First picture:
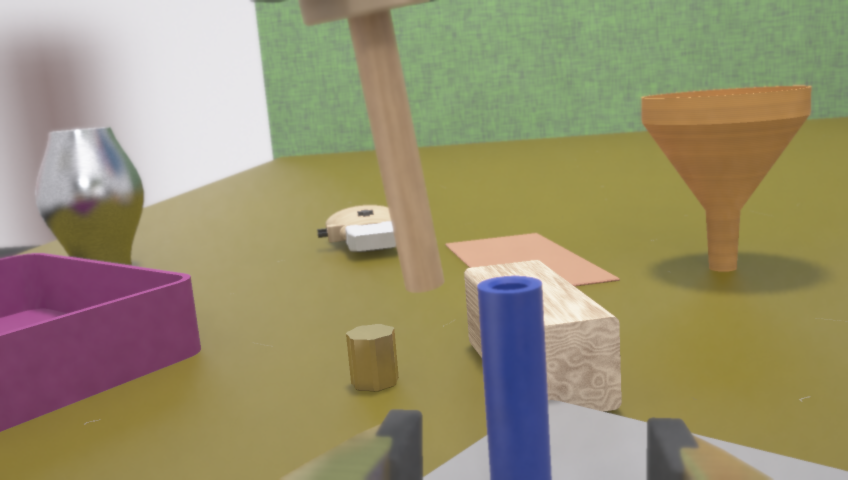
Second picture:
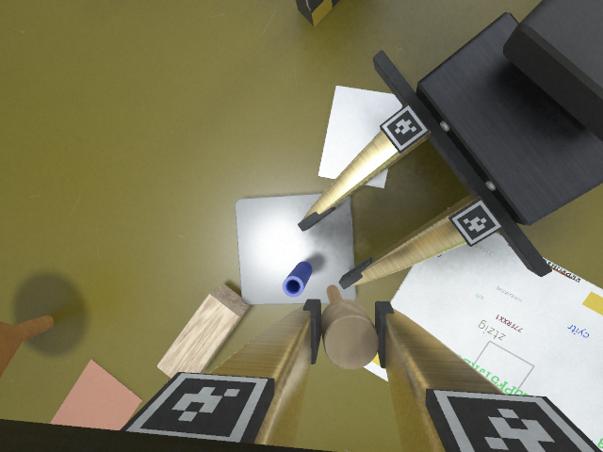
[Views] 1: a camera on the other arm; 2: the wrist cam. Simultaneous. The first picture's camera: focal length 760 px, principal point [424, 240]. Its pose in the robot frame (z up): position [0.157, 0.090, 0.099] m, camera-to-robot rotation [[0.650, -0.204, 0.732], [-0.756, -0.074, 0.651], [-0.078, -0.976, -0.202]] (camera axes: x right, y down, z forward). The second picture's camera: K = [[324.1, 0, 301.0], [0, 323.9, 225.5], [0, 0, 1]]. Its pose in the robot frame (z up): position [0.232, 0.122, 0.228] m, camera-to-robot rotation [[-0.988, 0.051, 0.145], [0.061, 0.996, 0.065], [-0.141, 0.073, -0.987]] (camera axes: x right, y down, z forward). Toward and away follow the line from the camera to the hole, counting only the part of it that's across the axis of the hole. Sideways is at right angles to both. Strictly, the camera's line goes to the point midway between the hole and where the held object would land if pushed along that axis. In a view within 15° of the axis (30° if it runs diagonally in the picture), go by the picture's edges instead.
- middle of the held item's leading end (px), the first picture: [424, 284]
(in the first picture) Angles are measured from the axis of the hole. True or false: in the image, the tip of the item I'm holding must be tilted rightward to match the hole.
False
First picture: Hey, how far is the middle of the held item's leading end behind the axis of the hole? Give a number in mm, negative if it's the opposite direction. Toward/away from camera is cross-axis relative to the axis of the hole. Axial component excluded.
-15.4
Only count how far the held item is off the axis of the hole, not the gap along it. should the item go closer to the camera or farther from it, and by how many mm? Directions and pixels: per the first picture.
farther from the camera, 15.4 mm
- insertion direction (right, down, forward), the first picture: [0.08, 0.98, 0.20]
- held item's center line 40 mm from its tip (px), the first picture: [369, 19]
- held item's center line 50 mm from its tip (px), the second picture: [347, 332]
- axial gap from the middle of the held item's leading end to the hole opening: 5.1 mm
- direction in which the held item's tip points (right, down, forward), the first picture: [0.19, 0.94, 0.30]
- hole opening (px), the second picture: [293, 286]
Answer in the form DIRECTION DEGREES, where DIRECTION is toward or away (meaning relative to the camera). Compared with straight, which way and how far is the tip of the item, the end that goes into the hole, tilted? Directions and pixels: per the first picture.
away 6
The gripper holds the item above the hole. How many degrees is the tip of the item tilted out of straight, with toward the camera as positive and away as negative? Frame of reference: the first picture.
-6°
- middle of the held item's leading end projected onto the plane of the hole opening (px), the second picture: [332, 288]
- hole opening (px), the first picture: [509, 284]
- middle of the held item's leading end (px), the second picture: [332, 290]
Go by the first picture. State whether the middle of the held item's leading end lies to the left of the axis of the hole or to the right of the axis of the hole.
left
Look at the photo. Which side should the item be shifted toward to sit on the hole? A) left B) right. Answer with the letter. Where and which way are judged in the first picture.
B
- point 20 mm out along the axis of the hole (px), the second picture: [285, 297]
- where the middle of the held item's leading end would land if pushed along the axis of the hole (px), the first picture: [427, 315]
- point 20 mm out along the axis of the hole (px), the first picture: [503, 170]
